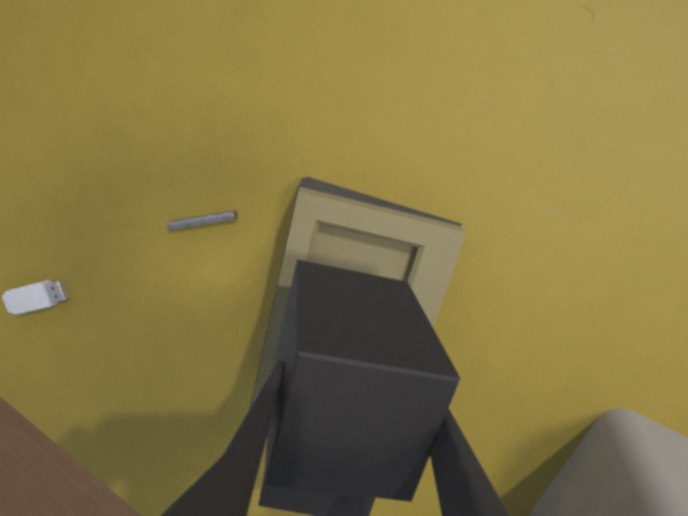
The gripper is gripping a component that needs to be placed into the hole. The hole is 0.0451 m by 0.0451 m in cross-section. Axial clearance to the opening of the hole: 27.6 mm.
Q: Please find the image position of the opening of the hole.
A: [356, 284]

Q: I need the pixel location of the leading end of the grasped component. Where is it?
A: [339, 319]

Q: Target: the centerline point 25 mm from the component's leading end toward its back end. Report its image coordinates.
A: [345, 354]

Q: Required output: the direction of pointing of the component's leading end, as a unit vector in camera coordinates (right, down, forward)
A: [-0.09, -0.36, 0.93]

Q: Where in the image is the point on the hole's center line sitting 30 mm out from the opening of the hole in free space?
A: [360, 313]

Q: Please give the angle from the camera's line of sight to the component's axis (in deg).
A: 29

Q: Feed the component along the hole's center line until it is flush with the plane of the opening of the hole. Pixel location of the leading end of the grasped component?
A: [338, 292]

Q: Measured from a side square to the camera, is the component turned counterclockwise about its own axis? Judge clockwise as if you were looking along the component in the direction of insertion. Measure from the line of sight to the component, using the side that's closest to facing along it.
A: No

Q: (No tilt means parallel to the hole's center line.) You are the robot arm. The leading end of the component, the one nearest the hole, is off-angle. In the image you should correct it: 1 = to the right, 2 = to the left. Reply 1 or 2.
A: 1

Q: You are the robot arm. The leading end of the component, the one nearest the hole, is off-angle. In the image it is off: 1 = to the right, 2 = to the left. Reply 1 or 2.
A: 2

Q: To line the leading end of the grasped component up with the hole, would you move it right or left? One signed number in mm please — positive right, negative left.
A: 8

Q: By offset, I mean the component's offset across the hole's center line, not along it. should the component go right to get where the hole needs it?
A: yes

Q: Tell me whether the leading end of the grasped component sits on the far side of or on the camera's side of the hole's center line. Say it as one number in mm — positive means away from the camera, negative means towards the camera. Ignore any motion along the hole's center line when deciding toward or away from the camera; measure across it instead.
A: 3

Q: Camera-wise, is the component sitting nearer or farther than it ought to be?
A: farther

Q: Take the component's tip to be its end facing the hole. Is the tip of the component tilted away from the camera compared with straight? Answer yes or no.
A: no

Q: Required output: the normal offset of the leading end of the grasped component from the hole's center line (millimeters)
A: 9
